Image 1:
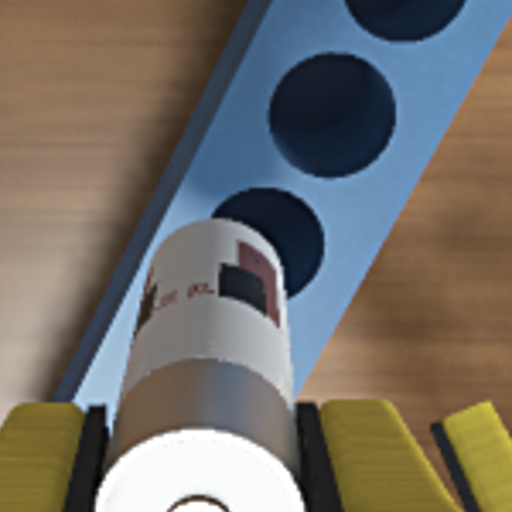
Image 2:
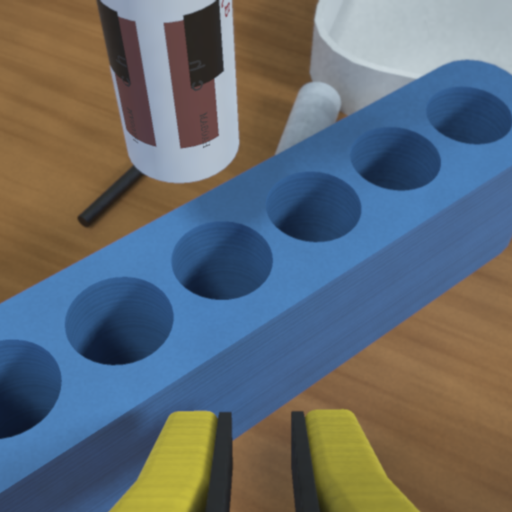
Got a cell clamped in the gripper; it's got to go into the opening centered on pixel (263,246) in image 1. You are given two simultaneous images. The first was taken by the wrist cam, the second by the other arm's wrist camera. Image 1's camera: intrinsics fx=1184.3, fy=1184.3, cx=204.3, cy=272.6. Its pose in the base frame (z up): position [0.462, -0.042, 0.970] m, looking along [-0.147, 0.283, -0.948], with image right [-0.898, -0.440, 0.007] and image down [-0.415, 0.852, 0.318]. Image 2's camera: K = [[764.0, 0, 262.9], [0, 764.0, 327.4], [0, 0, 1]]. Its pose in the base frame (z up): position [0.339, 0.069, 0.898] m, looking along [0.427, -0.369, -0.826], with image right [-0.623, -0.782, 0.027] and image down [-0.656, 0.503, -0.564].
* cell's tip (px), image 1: [214, 283]
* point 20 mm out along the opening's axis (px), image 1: [270, 284]
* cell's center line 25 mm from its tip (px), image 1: [210, 346]
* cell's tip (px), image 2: [183, 144]
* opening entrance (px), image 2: [222, 259]
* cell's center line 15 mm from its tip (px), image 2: [174, 78]
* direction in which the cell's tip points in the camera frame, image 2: [0.01, 0.57, 0.82]
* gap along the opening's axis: 26.5 mm
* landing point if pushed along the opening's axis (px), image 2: [190, 237]
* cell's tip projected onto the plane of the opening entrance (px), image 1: [212, 233]
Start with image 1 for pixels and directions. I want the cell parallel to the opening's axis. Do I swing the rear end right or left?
right
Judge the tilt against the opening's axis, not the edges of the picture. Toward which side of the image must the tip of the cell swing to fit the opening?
Left
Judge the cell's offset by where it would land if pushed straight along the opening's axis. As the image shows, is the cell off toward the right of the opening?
No
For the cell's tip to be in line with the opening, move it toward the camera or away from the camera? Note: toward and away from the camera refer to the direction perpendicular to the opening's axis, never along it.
away
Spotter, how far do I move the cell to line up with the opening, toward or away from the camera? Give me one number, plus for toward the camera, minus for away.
-3.5 mm
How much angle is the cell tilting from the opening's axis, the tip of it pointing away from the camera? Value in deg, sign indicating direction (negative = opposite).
-1
